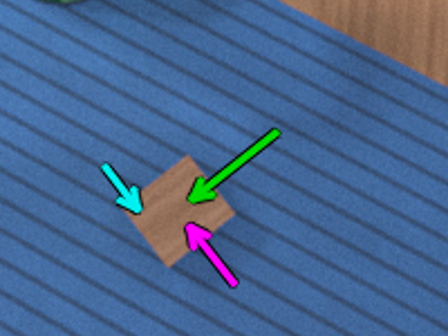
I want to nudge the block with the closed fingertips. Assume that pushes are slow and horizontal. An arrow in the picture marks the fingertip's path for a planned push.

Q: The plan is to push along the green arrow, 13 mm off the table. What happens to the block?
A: It slides along with almost no turn.

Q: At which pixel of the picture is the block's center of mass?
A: (178, 211)

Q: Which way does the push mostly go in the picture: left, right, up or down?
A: left

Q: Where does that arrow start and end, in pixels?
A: From (276, 132) to (192, 198)
